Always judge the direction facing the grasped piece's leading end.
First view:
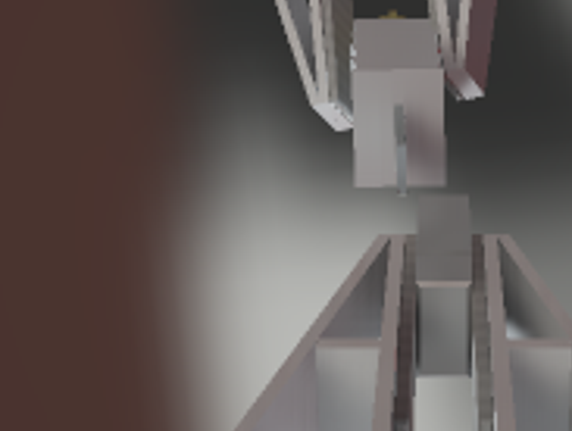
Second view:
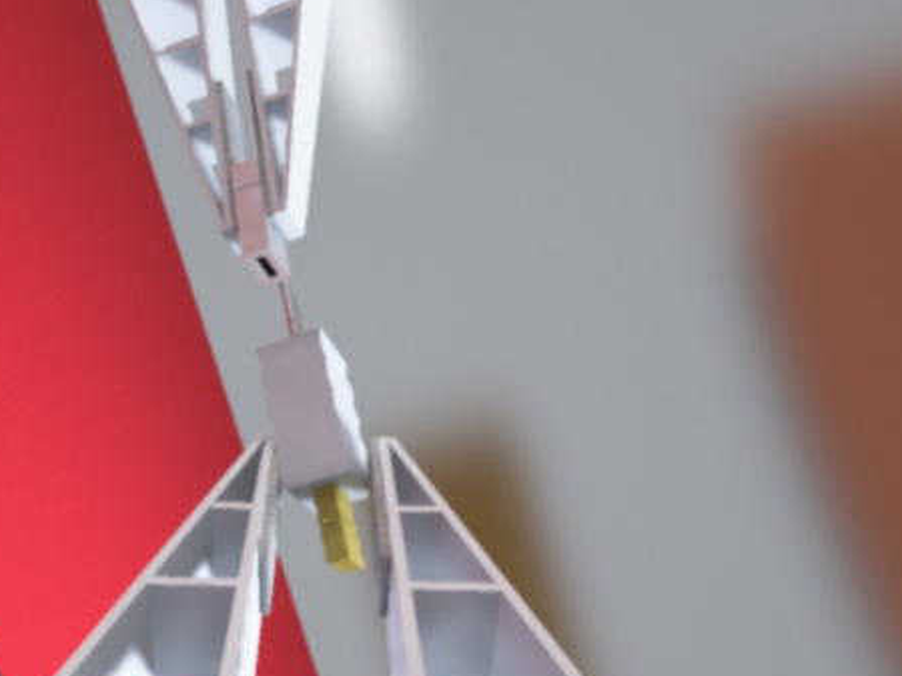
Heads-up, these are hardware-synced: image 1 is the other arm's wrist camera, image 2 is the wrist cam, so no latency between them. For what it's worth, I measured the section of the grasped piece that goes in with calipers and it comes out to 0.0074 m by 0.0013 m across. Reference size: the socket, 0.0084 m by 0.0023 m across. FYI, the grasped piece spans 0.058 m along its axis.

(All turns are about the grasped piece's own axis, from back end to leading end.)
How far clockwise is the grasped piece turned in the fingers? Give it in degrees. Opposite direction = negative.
+17.7
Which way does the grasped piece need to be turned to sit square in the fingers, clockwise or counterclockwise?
Counterclockwise
